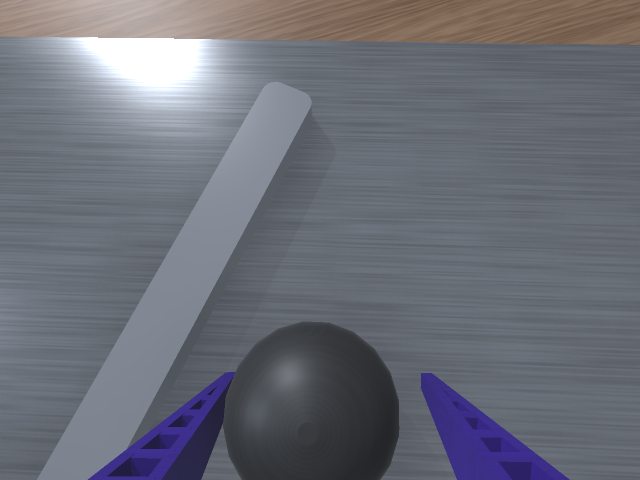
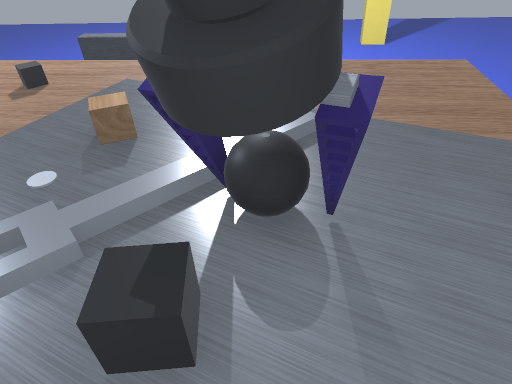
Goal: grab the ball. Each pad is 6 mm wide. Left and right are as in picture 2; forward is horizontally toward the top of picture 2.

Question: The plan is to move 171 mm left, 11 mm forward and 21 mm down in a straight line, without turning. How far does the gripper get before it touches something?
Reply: About 15 mm
